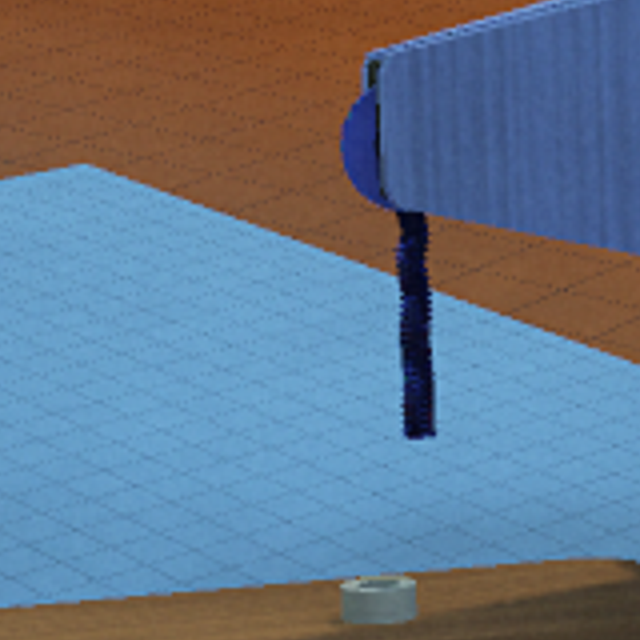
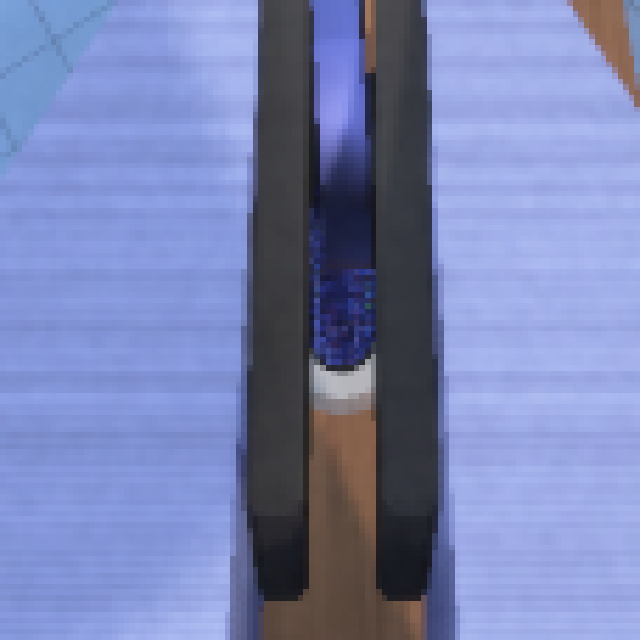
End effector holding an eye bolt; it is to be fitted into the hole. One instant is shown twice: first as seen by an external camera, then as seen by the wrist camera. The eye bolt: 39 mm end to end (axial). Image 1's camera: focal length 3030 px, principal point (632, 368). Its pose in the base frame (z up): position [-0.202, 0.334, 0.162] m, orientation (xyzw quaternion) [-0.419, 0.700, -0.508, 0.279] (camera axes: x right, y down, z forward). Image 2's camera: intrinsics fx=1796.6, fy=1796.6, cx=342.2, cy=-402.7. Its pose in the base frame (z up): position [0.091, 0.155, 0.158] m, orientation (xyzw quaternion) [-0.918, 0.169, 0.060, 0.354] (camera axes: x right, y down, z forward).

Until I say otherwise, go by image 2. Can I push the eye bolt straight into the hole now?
No. Move the eye bolt 5.2 mm away from the camera. Then push it straight in.
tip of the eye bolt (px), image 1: (419, 437)
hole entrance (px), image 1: (378, 584)
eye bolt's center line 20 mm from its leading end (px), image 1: (412, 253)
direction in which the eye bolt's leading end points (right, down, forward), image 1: [0.03, 0.99, 0.11]
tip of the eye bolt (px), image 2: (341, 335)
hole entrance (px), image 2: (341, 337)
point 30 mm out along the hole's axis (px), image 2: (340, 158)
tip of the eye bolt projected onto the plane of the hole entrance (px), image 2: (341, 415)
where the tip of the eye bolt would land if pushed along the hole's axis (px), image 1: (425, 580)
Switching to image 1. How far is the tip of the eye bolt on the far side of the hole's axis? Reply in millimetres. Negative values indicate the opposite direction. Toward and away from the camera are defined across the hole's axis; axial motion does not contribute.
0.8
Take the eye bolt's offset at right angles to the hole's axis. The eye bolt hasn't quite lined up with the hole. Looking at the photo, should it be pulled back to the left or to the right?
It should be pulled back to the left.
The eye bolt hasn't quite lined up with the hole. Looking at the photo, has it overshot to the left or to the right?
It has overshot to the right.
